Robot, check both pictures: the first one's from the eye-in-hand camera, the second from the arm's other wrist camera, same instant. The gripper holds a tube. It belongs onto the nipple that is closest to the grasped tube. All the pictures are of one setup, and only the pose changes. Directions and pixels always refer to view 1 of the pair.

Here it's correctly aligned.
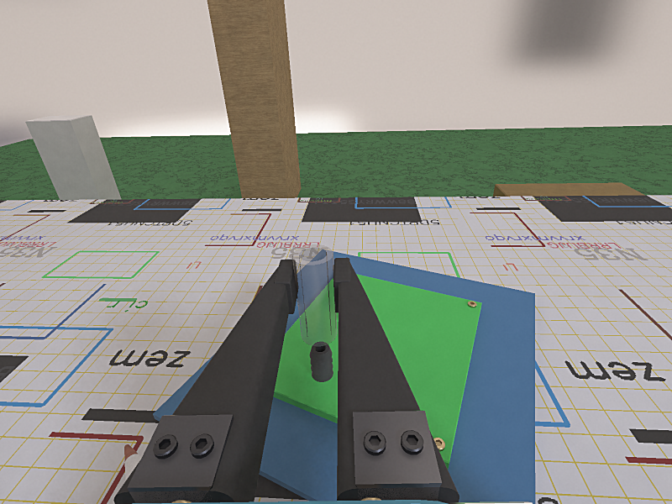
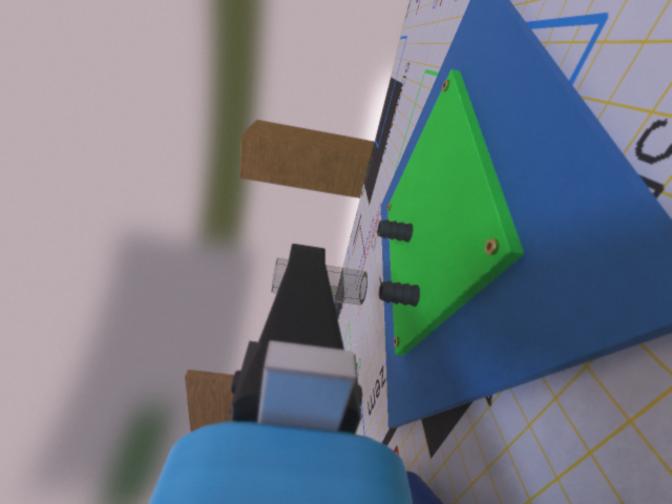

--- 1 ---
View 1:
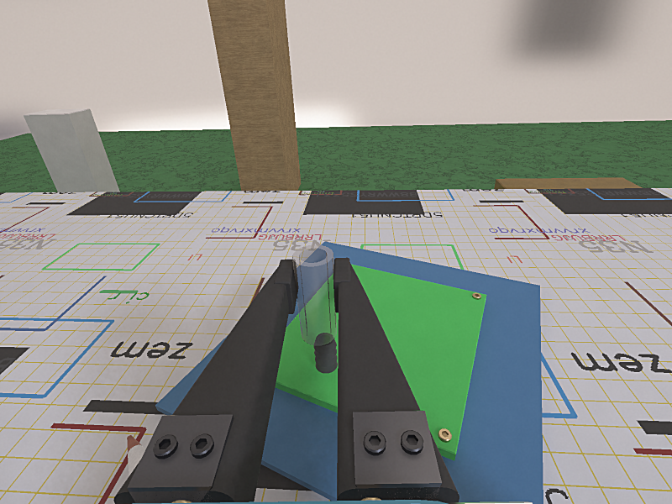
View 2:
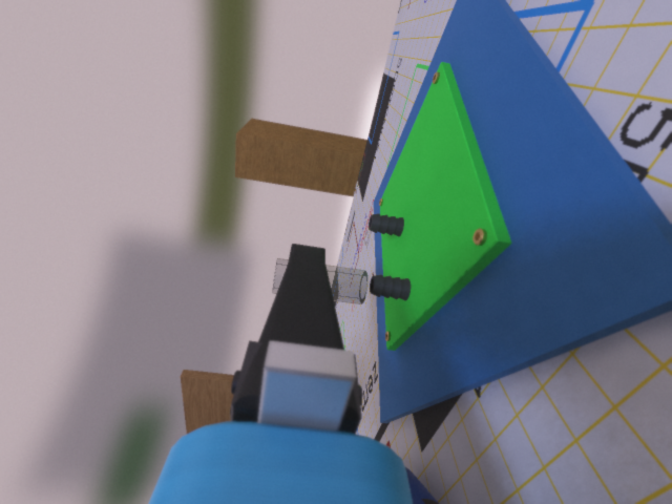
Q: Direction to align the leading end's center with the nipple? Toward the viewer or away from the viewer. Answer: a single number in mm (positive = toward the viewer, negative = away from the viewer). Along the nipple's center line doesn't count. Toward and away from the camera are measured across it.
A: 1
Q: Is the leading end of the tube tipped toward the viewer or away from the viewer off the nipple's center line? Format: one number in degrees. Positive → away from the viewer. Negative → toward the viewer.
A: 1.0
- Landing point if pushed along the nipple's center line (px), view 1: (319, 338)
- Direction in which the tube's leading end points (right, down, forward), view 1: [0.03, 0.86, 0.51]

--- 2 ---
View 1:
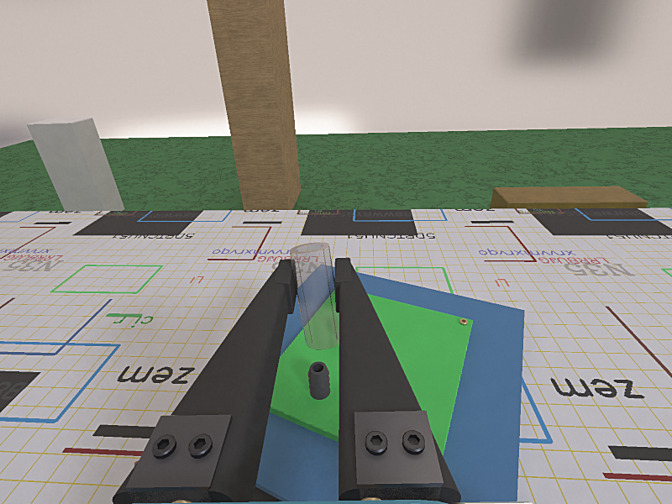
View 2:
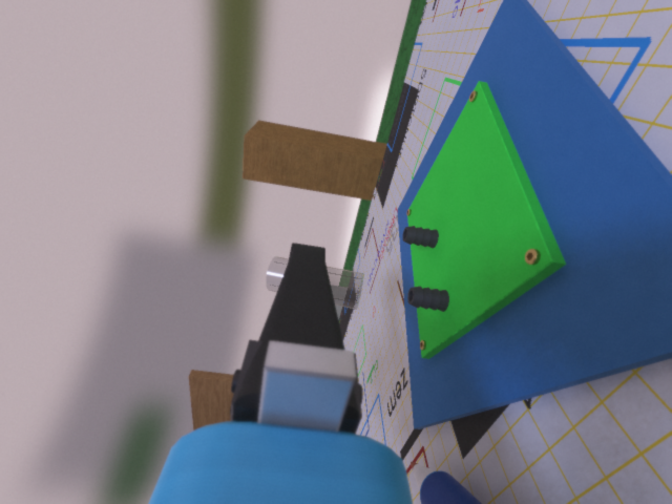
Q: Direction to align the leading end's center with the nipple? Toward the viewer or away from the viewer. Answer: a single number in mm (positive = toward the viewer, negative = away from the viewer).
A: -10
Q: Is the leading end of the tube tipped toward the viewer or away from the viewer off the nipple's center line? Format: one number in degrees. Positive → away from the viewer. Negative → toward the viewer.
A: -14.9
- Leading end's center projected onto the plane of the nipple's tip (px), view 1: (327, 383)
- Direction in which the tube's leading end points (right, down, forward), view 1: [0.13, 0.96, 0.25]

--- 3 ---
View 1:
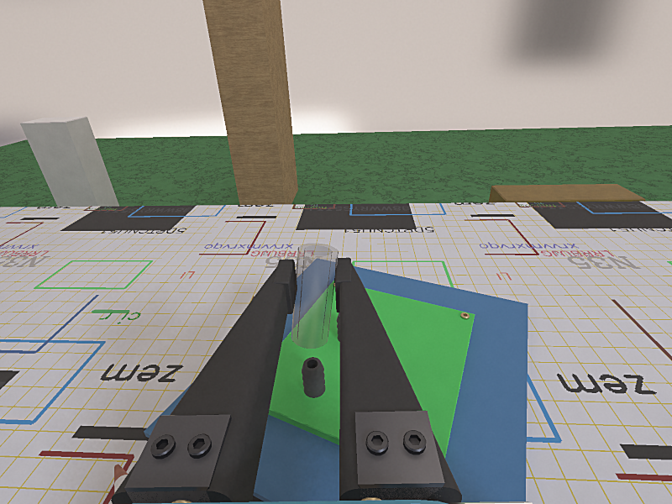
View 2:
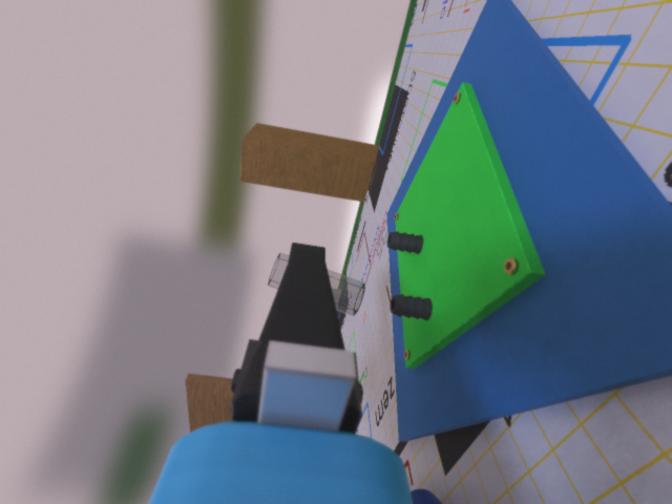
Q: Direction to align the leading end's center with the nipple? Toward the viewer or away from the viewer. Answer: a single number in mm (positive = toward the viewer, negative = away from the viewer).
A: 0
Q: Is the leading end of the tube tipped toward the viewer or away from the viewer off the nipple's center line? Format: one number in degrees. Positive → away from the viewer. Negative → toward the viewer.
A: -6.6
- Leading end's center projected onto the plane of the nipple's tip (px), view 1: (312, 363)
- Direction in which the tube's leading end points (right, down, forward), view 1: [-0.11, 0.93, 0.36]

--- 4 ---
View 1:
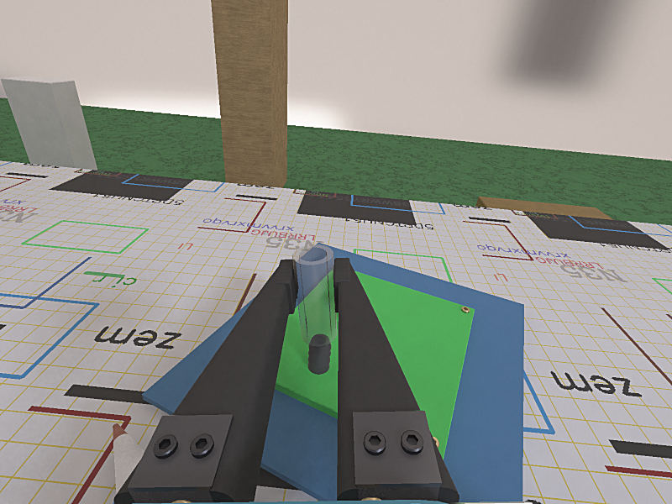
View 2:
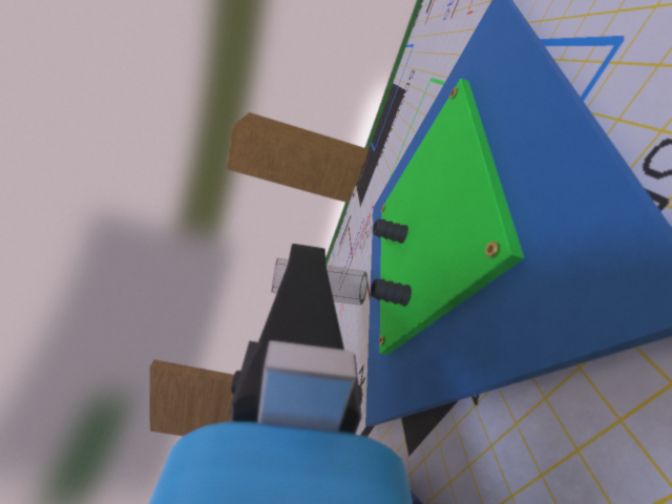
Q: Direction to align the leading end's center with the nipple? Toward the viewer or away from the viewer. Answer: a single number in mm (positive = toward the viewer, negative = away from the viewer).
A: -1
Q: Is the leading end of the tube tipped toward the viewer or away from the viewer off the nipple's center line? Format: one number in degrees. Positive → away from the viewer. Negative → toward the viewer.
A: -0.4
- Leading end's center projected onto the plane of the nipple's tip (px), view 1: (318, 341)
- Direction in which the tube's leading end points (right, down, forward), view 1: [0.03, 0.87, 0.49]
